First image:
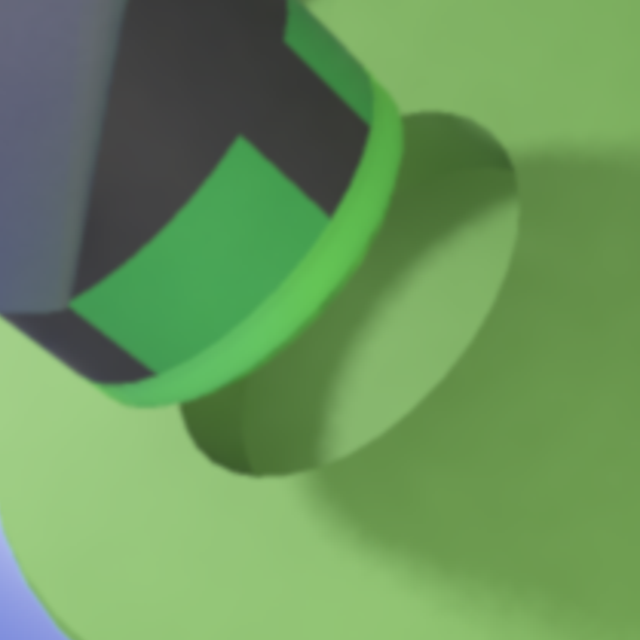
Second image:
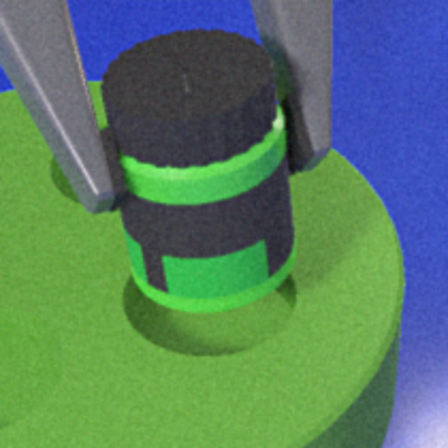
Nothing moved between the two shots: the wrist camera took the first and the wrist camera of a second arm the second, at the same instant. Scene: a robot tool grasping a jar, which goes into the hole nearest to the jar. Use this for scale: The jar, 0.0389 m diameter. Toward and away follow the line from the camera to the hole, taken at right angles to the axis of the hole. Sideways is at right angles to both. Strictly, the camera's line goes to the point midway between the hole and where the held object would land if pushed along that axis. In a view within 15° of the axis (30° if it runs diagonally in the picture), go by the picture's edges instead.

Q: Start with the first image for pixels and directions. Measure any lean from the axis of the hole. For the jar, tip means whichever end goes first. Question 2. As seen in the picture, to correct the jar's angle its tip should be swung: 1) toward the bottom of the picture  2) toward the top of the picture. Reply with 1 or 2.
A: 2

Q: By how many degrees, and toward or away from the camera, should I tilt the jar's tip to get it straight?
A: 3 degrees, away from the camera.

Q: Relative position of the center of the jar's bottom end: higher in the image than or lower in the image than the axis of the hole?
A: lower

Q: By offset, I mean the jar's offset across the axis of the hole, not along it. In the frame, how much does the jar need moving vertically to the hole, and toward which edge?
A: 2 mm, toward the top edge
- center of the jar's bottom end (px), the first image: [244, 251]
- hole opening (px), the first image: [328, 290]
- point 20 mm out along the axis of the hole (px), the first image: [191, 187]
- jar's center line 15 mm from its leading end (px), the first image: [138, 159]
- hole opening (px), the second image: [209, 294]
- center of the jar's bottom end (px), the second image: [214, 262]
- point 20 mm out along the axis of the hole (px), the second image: [206, 230]
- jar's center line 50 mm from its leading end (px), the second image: [187, 83]
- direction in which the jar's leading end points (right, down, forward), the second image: [0.12, 0.79, 0.59]
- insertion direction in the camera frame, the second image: [0.04, 0.79, 0.61]
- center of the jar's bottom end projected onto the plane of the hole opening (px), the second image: [215, 297]
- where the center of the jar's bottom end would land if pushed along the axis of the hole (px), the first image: [318, 306]

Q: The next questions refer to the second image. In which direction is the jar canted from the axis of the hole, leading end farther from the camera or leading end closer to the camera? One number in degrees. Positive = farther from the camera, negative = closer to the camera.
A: -1

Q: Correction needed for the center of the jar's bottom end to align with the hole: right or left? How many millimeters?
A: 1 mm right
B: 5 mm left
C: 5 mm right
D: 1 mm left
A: D

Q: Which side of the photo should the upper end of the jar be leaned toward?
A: The right.
